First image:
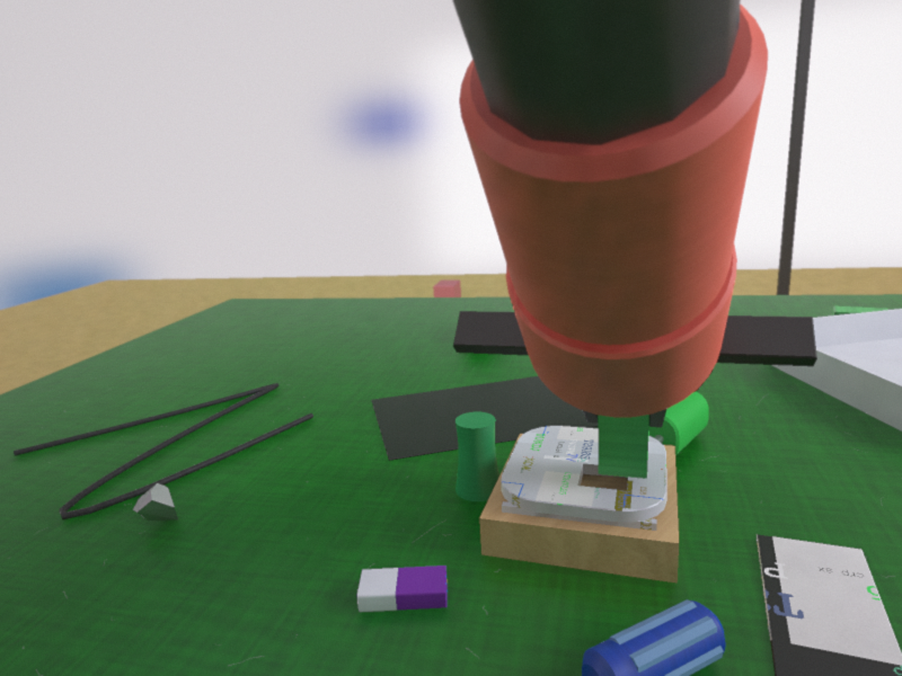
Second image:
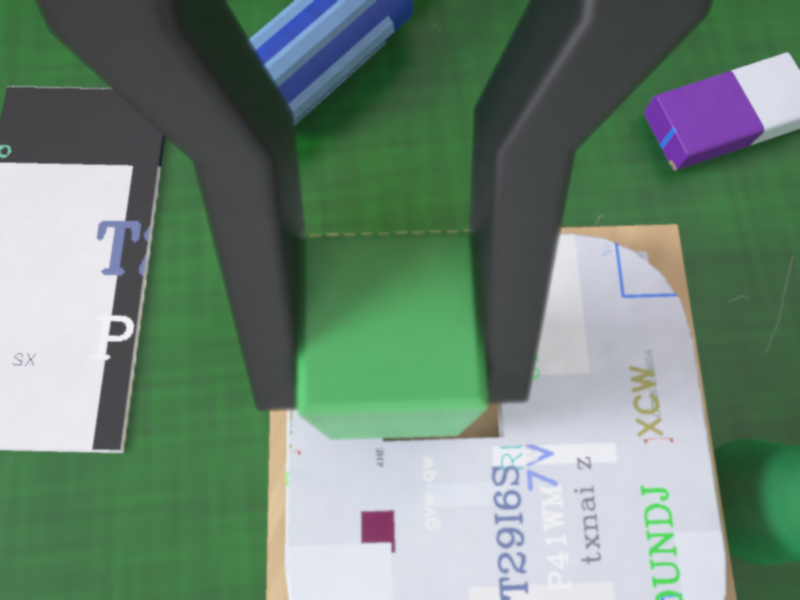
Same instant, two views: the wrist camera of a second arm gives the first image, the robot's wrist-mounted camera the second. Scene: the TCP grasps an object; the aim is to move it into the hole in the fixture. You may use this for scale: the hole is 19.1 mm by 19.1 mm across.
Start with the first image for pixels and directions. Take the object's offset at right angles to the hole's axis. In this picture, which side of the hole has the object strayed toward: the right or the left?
It has strayed toward the right.
